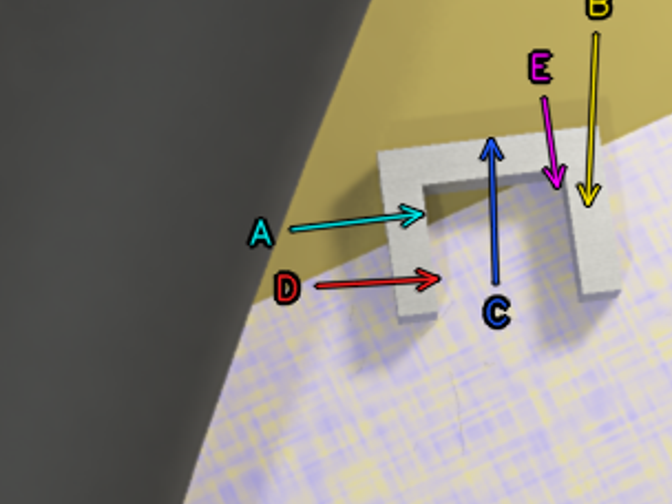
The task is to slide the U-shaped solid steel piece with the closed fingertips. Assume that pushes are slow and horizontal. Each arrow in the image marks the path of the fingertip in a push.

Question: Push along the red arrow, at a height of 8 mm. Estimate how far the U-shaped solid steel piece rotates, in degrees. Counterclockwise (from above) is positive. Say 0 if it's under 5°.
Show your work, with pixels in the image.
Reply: The push goes from [317, 286] to [436, 278].
In the image, it goes mostly right.
The center of mass is at [495, 206].
The push's line passes below the center of mass.
Pushing right, below the center of mass, turns it counterclockwise.
Answer: 15
